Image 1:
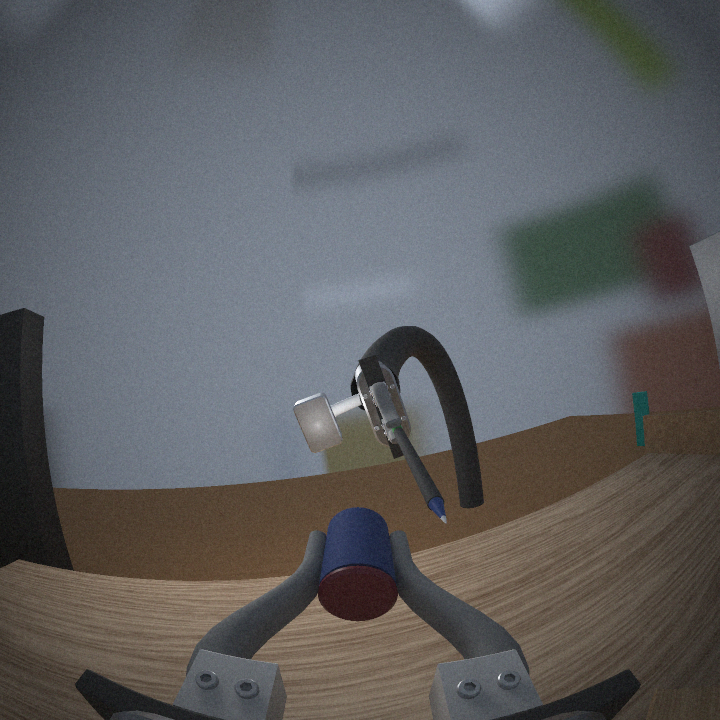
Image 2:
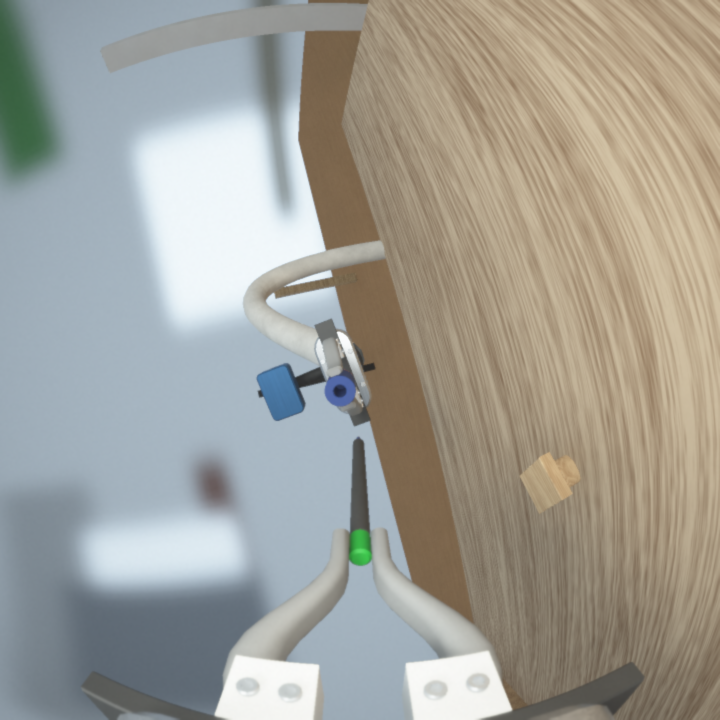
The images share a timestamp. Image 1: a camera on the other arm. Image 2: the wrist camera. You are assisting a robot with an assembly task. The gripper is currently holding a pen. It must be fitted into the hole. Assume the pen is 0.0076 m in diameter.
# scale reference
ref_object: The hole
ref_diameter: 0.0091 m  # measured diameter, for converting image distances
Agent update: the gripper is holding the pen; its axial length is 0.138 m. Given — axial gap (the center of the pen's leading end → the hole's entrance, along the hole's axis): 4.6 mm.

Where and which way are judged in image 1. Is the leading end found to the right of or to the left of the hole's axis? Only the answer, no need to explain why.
Right
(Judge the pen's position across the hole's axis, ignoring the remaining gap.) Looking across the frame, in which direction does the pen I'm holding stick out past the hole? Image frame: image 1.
To the right.
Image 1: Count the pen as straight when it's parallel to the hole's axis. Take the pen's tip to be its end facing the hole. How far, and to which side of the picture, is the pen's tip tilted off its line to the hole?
2° to the right
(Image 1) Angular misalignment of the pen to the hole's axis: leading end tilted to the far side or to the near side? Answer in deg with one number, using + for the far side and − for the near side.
1
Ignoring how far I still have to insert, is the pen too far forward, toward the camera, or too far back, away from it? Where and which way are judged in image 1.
It's too far back.
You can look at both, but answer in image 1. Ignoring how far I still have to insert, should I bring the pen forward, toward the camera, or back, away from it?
I should bring it forward.
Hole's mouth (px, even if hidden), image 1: (357, 531)
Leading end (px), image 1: (446, 523)
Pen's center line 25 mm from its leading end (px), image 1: (431, 494)
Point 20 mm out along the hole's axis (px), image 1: (357, 506)
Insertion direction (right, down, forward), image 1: [0.00, 0.04, -1.00]
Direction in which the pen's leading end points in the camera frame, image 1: [0.03, 0.06, -1.00]
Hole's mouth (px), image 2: (340, 391)
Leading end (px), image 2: (358, 436)
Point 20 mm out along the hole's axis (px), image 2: (339, 397)
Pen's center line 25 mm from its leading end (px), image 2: (358, 448)
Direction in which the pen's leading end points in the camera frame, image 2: [0.00, -0.05, 1.00]
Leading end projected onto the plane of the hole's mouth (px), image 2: (358, 434)
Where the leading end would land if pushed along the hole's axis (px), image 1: (448, 529)
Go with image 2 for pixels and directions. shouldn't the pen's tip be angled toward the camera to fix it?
yes
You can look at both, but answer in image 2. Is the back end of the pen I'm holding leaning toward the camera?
Yes.
